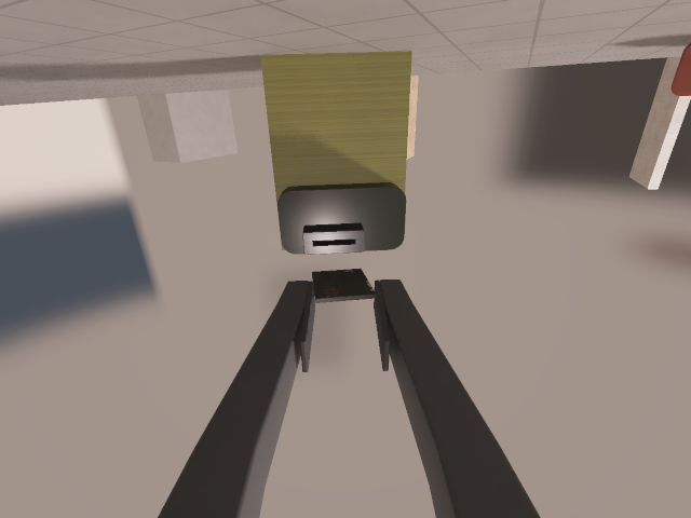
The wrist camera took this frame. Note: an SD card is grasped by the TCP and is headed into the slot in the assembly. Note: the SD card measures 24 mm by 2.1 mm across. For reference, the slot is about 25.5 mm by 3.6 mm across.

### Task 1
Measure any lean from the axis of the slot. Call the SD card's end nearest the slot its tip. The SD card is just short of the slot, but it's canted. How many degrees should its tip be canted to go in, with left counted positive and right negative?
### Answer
-5°
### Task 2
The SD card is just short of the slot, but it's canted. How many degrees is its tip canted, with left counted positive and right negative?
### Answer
+5°
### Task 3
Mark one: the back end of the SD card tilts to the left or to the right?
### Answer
right
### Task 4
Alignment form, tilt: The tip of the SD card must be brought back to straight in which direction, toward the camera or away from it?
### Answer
The tip must be brought back 6° toward the camera.
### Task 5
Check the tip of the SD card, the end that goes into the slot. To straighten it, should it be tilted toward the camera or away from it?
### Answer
Toward the camera
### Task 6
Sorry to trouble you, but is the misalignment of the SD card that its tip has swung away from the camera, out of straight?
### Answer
Yes
